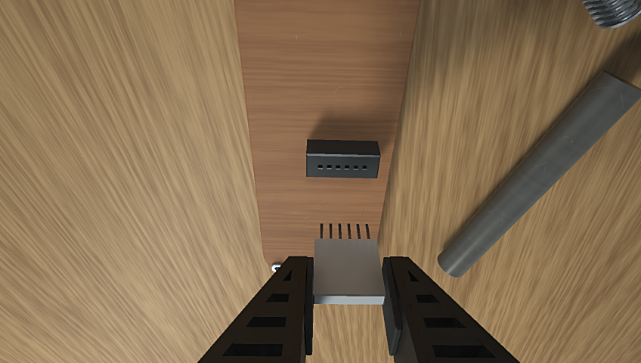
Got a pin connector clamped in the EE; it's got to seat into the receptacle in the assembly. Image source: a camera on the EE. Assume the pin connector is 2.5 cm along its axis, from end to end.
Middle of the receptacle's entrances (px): x=342, y=167
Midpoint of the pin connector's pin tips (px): x=344, y=224
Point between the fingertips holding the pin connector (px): x=347, y=271
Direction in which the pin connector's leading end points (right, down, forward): [0.01, -0.59, 0.81]
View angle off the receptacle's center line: 36 degrees
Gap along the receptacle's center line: 11.0 mm
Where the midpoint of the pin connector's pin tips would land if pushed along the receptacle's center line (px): x=342, y=199
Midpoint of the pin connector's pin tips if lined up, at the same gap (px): x=344, y=191

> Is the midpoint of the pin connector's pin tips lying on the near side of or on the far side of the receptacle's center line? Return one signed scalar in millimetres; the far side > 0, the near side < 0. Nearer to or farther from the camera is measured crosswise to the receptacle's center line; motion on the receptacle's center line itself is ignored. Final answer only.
12.0

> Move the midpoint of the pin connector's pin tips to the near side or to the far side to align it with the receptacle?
Near side

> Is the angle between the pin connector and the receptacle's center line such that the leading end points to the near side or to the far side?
Far side

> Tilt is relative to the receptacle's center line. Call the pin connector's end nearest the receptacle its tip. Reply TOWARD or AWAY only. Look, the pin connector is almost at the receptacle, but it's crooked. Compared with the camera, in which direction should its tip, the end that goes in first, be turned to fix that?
TOWARD
